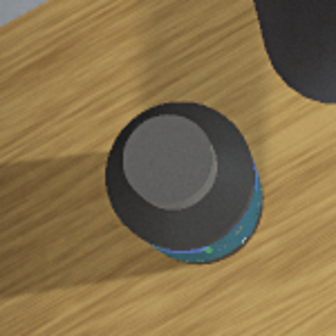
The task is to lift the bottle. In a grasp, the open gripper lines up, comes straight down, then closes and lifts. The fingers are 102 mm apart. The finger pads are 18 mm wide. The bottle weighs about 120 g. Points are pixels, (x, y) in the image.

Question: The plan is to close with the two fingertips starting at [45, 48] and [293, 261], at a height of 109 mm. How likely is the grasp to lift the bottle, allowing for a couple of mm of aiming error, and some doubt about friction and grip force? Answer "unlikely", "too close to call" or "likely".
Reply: unlikely
